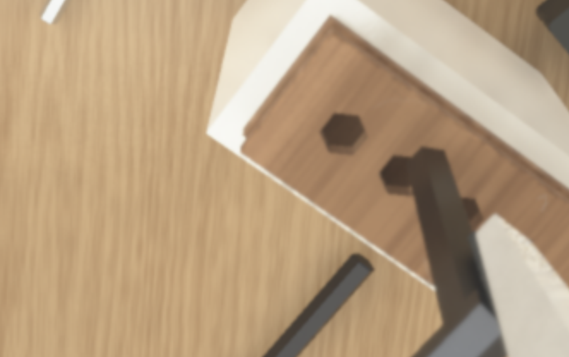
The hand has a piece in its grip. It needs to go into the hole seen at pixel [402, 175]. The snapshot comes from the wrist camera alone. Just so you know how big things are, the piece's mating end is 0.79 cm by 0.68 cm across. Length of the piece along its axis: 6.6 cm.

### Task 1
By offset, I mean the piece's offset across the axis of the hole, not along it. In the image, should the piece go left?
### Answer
Yes
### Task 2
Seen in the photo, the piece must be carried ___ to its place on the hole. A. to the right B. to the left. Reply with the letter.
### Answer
B
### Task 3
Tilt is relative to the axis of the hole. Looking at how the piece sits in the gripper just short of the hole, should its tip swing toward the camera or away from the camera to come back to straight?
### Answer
Its tip should swing 2° toward the camera.
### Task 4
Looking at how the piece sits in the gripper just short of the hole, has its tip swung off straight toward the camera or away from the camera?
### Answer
Its tip has swung 2° away from the camera.
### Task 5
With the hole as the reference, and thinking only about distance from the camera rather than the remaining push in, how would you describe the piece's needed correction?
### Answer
Further from the camera
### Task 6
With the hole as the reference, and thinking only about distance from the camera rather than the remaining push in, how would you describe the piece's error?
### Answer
Closer to the camera than the target
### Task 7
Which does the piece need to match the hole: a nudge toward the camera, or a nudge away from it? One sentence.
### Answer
It needs a nudge away from the camera.
